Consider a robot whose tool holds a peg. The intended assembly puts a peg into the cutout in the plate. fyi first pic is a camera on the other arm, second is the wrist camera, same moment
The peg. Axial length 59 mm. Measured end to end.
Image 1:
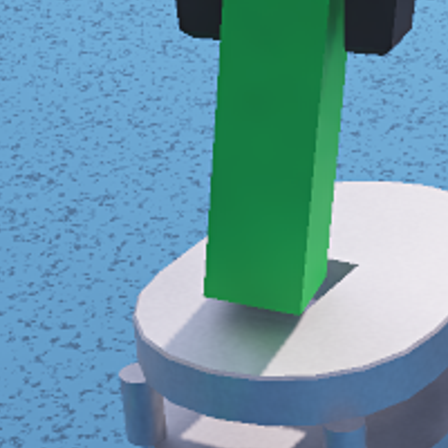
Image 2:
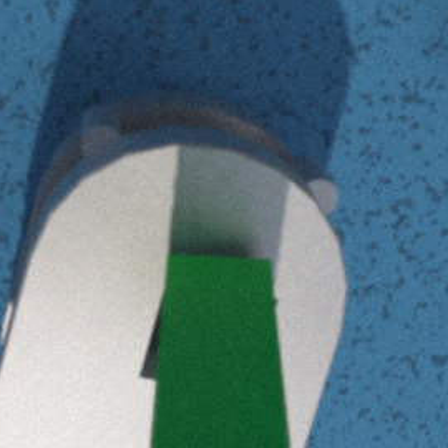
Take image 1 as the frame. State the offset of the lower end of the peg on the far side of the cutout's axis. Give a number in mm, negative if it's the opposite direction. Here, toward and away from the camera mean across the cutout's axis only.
-4.7

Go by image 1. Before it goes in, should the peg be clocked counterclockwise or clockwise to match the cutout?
clockwise

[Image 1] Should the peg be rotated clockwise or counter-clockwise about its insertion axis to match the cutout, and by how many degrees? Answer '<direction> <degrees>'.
clockwise 15

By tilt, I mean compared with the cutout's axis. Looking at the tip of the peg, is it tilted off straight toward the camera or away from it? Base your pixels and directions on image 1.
Toward

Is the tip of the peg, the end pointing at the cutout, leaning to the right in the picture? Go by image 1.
No

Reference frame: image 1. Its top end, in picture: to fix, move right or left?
left

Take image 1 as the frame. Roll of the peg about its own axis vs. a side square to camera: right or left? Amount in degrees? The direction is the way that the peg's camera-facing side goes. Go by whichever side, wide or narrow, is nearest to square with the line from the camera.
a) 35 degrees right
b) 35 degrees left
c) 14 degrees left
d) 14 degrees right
c

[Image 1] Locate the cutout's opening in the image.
(284, 277)

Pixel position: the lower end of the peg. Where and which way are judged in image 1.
(265, 286)

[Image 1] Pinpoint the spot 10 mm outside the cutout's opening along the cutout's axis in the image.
(279, 205)

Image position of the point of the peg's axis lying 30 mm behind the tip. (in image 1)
(284, 54)

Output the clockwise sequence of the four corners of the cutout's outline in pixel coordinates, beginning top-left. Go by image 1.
(207, 291), (265, 245), (359, 264), (304, 312)

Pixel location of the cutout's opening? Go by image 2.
(208, 338)

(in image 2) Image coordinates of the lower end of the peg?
(217, 303)

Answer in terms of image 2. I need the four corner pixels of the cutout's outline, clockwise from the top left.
(168, 272), (278, 299), (247, 402), (138, 377)

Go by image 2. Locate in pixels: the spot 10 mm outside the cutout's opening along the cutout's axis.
(219, 386)

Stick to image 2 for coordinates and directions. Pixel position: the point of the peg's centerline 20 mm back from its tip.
(217, 417)

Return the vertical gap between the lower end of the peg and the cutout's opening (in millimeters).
1.4 mm

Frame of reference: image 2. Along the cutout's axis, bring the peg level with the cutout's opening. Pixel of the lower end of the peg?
(215, 297)

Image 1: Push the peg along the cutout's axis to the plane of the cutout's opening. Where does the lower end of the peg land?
(266, 296)
